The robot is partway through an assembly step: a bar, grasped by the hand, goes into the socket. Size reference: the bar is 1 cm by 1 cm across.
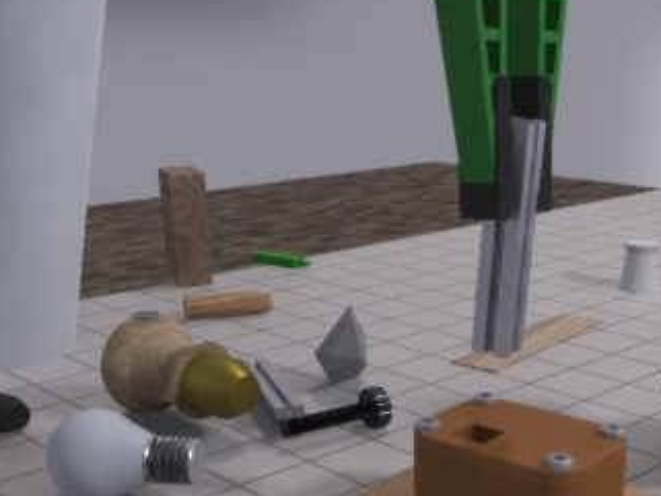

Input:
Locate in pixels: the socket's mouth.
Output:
(478, 433)

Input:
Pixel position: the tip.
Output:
(496, 349)

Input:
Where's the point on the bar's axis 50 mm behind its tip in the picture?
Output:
(515, 159)

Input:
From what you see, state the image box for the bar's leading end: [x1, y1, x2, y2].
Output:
[470, 340, 521, 359]

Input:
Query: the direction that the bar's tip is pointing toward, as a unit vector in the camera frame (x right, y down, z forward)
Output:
[-0.07, 0.92, 0.38]

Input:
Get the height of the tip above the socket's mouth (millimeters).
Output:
21.2 mm

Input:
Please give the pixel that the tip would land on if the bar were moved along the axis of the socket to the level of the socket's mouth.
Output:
(495, 425)

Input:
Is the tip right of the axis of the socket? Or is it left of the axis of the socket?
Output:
Right

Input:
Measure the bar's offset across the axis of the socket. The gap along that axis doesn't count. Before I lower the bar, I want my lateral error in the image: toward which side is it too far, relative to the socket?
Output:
The right.

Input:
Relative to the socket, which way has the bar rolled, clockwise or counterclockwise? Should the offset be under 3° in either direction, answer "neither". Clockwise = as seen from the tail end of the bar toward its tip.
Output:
Counterclockwise

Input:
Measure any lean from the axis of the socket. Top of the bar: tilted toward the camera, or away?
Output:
Toward

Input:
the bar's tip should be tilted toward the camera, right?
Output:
yes

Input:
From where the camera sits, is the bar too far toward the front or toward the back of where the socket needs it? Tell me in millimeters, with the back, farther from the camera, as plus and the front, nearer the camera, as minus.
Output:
+6.3 mm

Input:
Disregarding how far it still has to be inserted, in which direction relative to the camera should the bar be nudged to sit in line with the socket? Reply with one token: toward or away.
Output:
toward

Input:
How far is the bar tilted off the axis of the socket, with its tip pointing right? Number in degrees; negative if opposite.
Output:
-4
